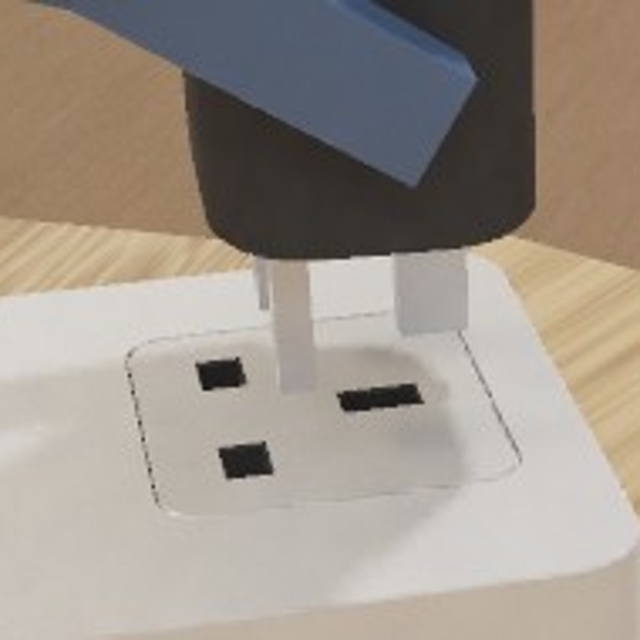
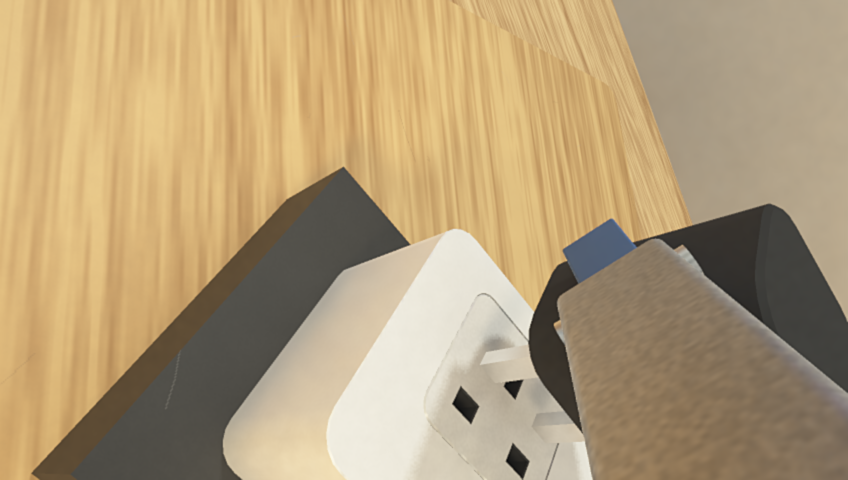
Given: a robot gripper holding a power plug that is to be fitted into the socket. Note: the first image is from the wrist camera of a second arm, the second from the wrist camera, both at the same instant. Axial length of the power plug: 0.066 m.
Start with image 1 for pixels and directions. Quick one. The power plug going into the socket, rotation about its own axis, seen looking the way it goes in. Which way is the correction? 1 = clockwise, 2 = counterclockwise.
2
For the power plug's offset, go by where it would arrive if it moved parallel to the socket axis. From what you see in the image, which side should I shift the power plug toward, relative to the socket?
The left
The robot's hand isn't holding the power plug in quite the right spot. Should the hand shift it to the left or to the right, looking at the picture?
It should shift it to the left.
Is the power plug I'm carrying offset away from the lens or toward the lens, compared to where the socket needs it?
It's offset away from the lens.
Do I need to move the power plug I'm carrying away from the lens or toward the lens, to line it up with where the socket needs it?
I need to move it toward the lens.
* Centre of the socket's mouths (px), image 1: x=315, y=405
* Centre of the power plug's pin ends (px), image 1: x=367, y=333
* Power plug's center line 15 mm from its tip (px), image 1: x=360, y=208
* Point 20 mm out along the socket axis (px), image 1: x=301, y=240
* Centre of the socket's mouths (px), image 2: x=505, y=402
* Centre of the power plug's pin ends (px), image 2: x=527, y=369
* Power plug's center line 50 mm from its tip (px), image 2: x=728, y=339
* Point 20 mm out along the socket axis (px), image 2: x=571, y=396
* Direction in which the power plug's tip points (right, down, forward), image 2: [-0.68, 0.26, 0.69]
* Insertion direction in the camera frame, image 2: [-0.67, 0.25, 0.70]
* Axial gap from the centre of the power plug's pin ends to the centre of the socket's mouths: 6.6 mm
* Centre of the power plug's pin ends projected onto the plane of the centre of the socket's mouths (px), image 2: x=507, y=372
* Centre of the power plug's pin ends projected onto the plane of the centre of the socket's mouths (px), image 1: x=371, y=385
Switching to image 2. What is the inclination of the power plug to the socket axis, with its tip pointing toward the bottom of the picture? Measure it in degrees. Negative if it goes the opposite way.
0.5
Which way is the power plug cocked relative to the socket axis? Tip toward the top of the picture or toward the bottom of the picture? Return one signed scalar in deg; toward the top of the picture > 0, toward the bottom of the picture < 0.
-0.5
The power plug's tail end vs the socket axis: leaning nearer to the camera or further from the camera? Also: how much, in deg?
Further, 0.5 degrees
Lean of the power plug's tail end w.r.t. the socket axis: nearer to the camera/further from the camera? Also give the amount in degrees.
Further, 0.5 degrees
